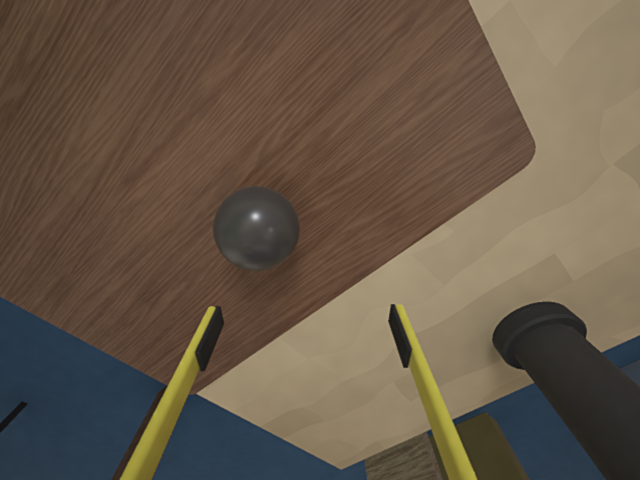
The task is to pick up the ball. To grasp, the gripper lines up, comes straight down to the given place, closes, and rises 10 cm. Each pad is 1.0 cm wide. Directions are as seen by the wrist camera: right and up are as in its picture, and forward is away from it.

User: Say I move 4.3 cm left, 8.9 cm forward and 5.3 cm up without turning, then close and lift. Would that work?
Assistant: Yes

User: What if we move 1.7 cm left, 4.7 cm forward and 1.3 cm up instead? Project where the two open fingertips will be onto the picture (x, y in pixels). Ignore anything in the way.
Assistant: (223, 272) and (341, 271)

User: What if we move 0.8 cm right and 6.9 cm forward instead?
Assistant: (269, 286) and (374, 285)

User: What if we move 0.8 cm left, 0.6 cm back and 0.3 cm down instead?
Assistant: (199, 326) and (374, 324)

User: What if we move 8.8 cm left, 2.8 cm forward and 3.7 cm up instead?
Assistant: (80, 232) and (216, 231)
